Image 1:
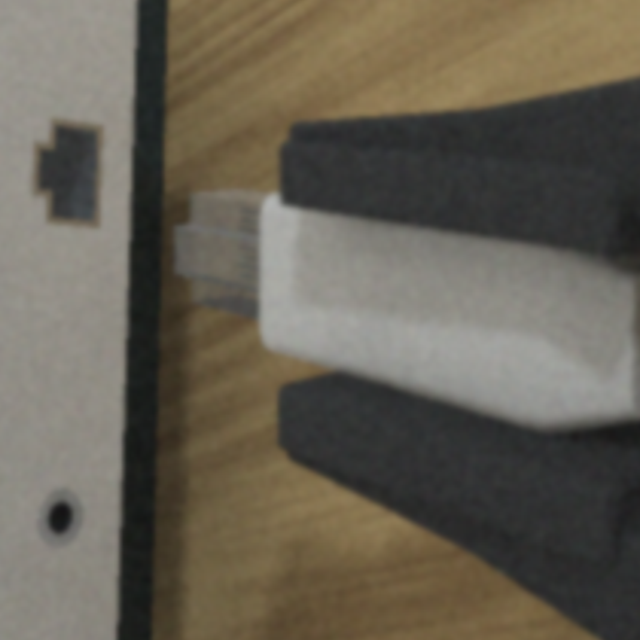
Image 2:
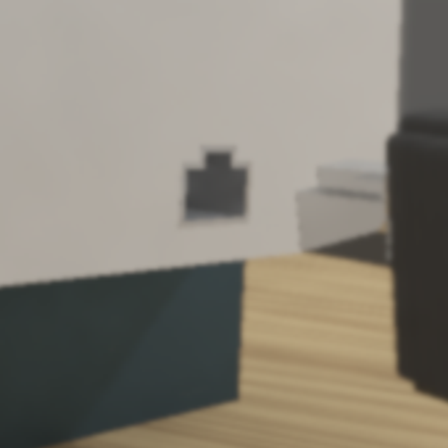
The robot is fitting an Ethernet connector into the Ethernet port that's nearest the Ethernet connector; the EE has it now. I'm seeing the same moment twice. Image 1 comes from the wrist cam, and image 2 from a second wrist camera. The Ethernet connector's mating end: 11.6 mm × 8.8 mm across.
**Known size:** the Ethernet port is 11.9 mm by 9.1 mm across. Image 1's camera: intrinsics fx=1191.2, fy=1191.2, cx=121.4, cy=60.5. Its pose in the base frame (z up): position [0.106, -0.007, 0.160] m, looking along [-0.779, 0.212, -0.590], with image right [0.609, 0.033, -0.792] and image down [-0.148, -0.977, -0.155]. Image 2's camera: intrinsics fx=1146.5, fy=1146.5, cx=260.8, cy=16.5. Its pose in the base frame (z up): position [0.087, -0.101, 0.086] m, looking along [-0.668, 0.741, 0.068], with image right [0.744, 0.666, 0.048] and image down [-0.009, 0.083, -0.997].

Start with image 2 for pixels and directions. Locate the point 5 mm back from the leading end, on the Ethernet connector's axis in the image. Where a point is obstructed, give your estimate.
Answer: [366, 215]
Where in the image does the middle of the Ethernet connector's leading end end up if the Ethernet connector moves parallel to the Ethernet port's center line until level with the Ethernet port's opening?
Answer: [162, 188]
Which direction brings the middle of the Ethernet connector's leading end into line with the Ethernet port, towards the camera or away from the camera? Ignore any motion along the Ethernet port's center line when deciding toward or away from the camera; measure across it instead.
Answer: away
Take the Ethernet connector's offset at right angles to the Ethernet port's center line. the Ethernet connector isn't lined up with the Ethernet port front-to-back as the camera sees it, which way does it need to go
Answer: back, away from the camera
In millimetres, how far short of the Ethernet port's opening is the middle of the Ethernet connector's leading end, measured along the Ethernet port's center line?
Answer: 27.9 mm
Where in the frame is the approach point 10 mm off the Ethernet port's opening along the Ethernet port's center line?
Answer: [272, 200]
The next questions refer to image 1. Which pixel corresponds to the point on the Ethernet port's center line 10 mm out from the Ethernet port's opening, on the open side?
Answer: [122, 167]
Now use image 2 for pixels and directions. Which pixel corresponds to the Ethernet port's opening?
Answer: [216, 193]
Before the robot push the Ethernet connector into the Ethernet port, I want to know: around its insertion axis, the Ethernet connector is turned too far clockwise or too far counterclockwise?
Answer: Too far counterclockwise
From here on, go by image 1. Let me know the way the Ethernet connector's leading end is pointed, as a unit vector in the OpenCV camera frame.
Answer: [-0.59, -0.01, 0.81]
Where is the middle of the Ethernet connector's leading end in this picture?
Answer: [213, 244]
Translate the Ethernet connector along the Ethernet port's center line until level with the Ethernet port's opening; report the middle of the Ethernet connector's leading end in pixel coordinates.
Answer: [65, 250]
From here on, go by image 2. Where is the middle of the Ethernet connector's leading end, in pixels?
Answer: [335, 211]
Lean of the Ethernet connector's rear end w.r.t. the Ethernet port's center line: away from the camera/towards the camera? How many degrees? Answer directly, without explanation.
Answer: towards, 9 degrees
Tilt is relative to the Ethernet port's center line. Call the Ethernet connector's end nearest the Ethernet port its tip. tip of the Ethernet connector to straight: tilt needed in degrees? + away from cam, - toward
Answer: -9°
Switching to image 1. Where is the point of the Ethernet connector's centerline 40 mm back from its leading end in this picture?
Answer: [533, 310]
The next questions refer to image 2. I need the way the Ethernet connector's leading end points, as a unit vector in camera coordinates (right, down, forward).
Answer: [-0.63, 0.04, 0.78]
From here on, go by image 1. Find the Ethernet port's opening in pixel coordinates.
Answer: [74, 173]
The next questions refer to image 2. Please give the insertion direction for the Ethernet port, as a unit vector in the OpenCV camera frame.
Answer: [-0.74, 0.01, 0.67]
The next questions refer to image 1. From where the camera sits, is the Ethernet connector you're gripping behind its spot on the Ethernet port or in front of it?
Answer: In front
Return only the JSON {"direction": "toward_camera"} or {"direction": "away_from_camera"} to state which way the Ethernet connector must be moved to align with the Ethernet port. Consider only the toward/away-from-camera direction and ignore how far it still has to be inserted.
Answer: {"direction": "away_from_camera"}
